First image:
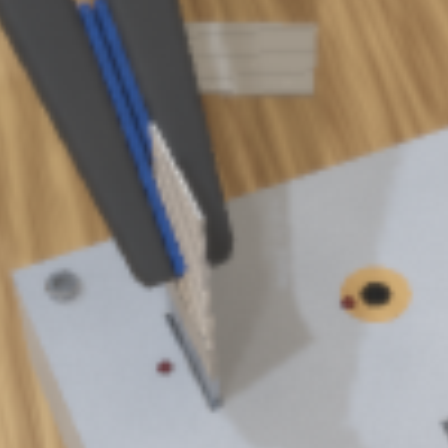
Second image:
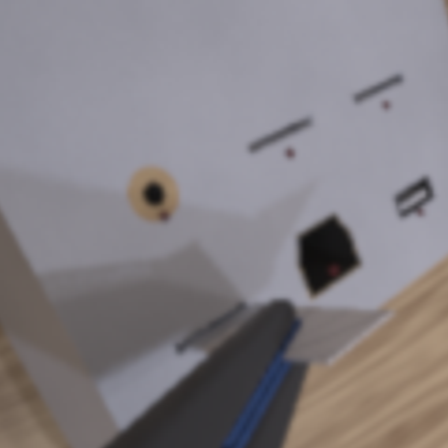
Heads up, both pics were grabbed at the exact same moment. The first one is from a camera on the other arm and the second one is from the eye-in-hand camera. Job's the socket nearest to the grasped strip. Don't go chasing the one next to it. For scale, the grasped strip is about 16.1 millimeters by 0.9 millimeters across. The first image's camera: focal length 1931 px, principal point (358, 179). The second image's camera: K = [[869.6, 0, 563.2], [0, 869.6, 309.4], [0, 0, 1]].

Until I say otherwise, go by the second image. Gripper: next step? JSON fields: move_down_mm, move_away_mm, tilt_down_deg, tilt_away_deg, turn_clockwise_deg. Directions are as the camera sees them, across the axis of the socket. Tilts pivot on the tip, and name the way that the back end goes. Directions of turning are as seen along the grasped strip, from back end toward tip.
{"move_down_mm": 0.1, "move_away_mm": -0.2, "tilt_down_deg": 0, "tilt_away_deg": 0, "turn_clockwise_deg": 0}
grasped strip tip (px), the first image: (193, 351)
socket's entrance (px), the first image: (193, 358)
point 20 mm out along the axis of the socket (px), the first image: (183, 260)
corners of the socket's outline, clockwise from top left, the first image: (165, 313), (177, 308), (223, 405), (211, 409)
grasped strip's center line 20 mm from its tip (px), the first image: (183, 251)
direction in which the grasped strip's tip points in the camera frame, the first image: [0.00, 0.67, 0.74]
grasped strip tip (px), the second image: (222, 326)
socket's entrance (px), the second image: (214, 326)
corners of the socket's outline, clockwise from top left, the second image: (175, 346), (247, 300), (250, 308), (179, 354)
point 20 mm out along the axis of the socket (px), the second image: (290, 332)
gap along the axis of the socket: 1.9 mm
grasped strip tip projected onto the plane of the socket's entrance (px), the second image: (215, 325)
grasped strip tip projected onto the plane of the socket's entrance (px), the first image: (194, 359)
